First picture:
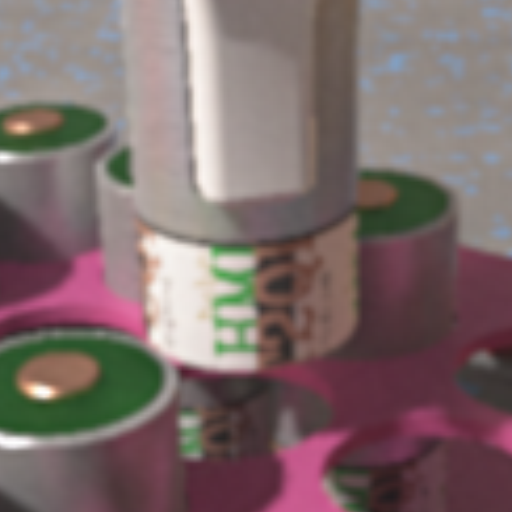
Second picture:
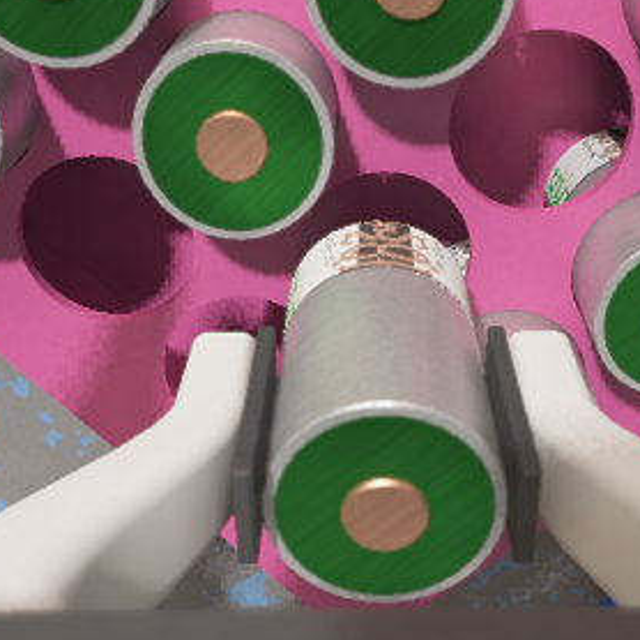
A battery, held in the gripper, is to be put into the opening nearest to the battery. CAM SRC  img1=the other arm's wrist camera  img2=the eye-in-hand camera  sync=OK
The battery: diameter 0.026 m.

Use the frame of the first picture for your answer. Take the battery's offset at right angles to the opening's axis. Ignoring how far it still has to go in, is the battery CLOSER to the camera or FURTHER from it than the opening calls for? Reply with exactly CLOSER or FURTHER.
CLOSER
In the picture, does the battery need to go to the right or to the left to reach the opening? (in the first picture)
It needs to go to the left.
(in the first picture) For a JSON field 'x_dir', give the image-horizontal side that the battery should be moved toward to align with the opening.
left
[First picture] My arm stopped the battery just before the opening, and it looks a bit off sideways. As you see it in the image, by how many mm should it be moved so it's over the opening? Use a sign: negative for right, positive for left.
+2.7 mm
